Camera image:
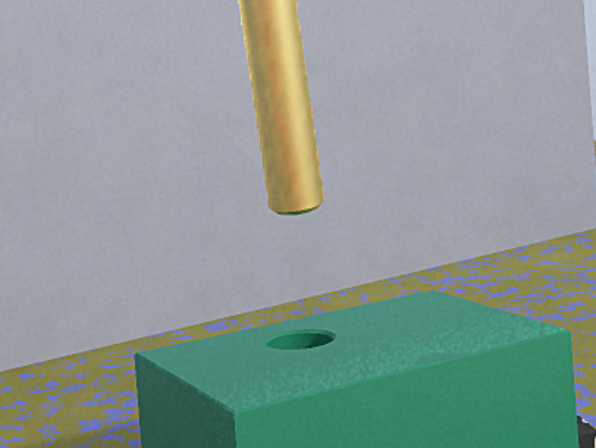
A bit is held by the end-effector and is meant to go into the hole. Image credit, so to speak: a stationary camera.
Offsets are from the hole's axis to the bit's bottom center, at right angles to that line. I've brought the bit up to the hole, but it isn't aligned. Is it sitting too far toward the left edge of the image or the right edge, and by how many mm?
The right edge, 1.5 mm
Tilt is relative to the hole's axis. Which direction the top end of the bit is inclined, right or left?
It is inclined to the left.
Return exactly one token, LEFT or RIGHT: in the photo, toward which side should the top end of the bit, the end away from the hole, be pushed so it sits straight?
RIGHT
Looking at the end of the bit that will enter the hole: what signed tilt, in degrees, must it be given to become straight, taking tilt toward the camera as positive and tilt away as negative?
8°
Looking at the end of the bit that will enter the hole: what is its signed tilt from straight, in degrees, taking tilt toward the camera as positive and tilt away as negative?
-8°
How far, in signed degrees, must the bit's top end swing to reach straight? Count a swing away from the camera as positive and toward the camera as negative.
+8°
